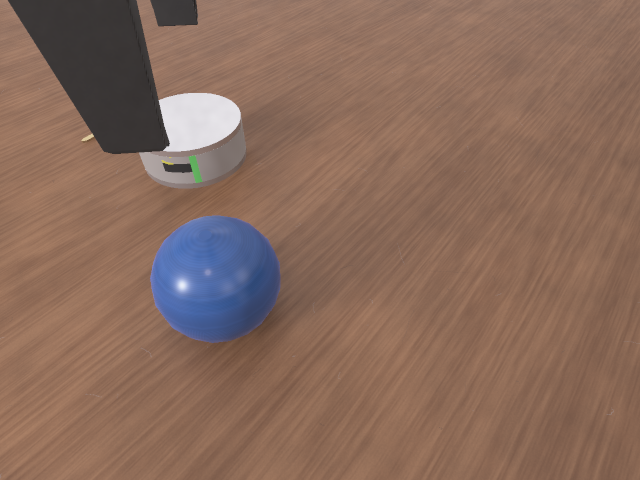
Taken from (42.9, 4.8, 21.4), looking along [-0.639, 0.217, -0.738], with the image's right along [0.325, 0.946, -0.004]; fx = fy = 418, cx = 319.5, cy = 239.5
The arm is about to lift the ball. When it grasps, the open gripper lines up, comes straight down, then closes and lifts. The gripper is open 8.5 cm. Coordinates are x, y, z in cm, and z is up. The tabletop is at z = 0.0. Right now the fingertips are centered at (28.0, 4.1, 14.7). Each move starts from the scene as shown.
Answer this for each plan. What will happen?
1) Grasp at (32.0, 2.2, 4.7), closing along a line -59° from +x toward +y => A finger hits the ball on the way in.
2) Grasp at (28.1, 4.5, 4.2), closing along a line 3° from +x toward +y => It's held firmly, and lifts cleanly.
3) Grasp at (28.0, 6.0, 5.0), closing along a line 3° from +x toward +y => It slips out of the fingers as they lift.
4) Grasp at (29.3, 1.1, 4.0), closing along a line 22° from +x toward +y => It slips out as the fingers close.
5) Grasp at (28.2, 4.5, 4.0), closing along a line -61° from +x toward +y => It's held firmly, and lifts cleanly.
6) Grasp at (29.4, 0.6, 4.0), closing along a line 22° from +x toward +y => It slips out as the fingers close.
